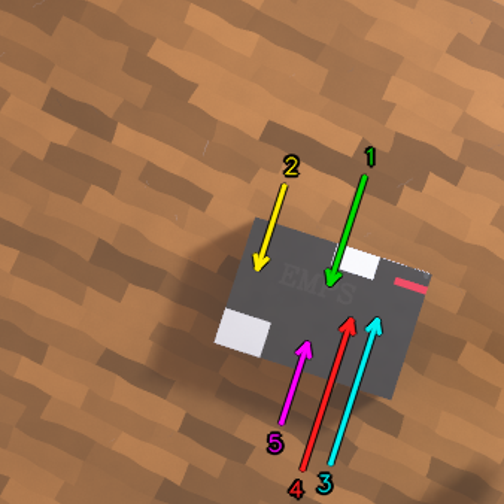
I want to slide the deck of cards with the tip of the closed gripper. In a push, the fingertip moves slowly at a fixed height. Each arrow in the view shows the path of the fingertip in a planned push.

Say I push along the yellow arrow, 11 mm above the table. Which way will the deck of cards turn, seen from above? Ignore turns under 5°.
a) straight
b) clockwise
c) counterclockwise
c
